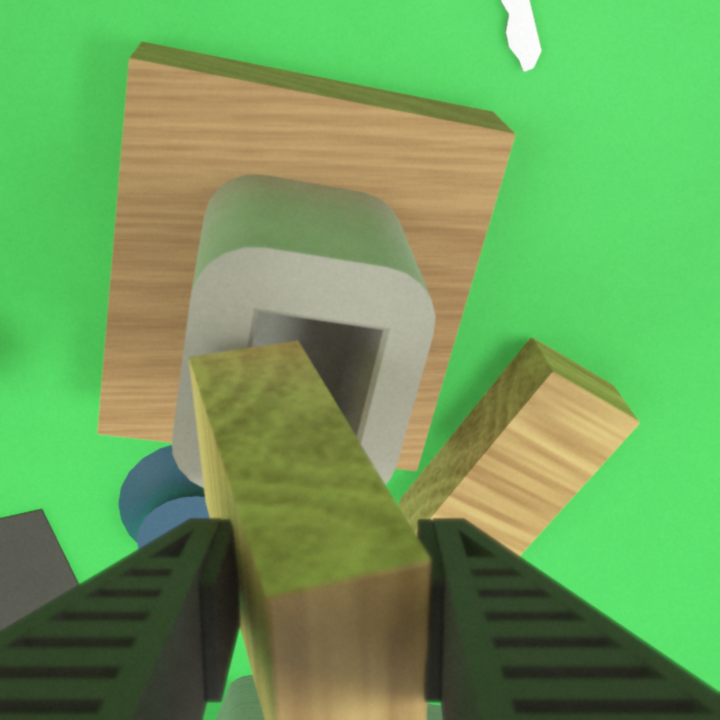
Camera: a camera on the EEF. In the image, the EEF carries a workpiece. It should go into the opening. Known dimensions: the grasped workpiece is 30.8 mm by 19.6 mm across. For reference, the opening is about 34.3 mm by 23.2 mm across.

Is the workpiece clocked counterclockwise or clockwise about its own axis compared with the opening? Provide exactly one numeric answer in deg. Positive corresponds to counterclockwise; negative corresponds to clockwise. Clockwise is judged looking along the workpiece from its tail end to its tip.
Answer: 13
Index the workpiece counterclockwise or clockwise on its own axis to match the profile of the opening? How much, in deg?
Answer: 13° clockwise
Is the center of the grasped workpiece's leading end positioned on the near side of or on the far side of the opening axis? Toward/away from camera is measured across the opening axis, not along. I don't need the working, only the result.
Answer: Far side
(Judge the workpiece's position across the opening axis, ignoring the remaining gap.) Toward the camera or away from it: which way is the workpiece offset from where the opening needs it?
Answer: Away
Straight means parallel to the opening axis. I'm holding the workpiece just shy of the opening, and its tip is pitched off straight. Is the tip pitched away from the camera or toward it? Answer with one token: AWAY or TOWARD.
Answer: AWAY
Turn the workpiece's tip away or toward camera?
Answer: toward
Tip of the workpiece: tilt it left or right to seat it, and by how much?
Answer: Right by 12°
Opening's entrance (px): (305, 402)
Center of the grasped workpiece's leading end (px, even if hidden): (250, 422)
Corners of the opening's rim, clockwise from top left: (258, 313), (384, 331), (346, 481), (231, 469)
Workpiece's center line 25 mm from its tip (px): (280, 497)
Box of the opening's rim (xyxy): [231, 313, 384, 481]
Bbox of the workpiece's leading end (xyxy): [190, 342, 303, 498]
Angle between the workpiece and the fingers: 21°
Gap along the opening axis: 4.2 mm
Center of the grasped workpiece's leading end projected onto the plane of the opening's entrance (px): (250, 410)
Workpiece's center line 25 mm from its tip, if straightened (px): (248, 507)
